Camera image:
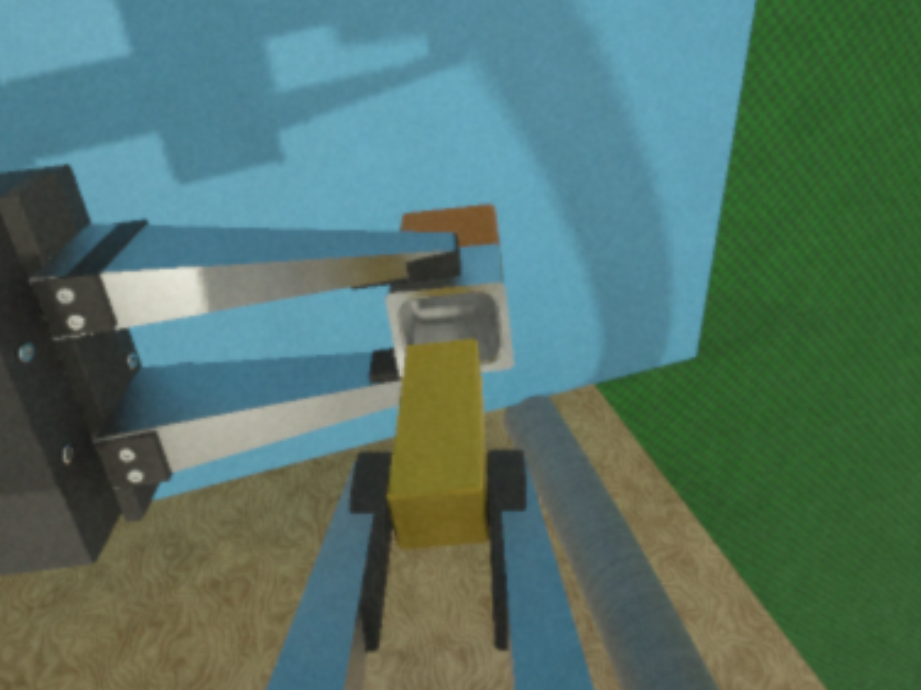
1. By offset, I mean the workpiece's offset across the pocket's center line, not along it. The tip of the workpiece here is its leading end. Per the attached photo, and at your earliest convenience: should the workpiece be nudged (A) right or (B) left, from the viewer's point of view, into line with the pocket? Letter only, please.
A

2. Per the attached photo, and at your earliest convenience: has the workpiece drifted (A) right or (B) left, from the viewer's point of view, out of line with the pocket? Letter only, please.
B

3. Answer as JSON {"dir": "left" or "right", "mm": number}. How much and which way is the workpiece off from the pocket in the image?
{"dir": "left", "mm": 1.5}

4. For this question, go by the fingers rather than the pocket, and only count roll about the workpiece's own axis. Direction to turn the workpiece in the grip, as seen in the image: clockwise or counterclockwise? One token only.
clockwise

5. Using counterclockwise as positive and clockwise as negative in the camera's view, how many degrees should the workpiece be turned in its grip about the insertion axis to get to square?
-5°

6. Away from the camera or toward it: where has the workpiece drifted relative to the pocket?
Away from it

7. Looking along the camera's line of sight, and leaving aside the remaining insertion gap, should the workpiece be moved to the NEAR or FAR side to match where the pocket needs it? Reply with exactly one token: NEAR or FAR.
NEAR

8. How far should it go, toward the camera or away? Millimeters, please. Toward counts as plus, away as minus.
+2.6 mm
